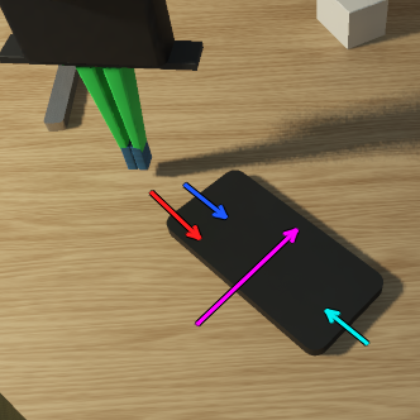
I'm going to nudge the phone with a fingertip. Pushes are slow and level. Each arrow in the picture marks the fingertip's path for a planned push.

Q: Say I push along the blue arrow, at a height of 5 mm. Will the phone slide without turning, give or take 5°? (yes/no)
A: yes
